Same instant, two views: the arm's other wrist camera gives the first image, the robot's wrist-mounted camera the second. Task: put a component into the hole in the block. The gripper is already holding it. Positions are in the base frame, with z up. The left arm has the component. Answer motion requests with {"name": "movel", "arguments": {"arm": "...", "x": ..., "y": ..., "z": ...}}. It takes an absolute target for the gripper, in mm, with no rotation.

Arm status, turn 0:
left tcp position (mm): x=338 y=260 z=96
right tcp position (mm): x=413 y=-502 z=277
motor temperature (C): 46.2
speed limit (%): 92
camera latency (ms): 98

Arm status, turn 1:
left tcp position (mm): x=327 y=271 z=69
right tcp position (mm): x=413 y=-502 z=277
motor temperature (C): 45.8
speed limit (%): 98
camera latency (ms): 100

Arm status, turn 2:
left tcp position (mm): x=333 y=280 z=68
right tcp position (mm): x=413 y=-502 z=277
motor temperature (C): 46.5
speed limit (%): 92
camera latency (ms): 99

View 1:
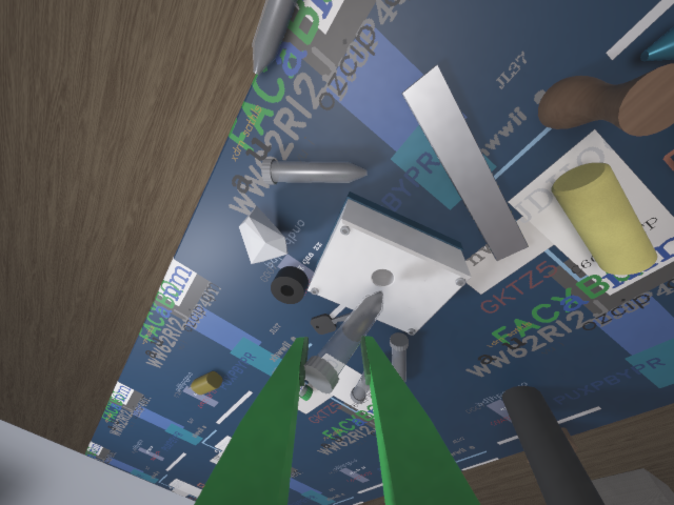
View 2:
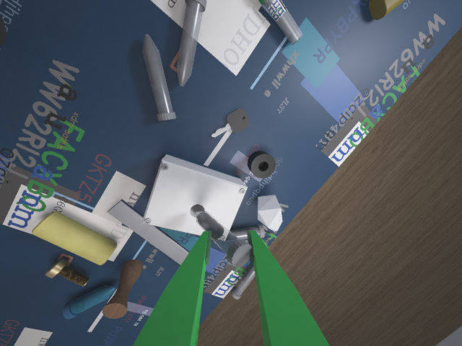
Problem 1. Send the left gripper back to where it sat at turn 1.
{"name": "movel", "arguments": {"arm": "left", "x": 327, "y": 271, "z": 69}}
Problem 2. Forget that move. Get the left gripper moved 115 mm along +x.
{"name": "movel", "arguments": {"arm": "left", "x": 448, "y": 280, "z": 68}}
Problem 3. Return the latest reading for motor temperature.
46.5 C
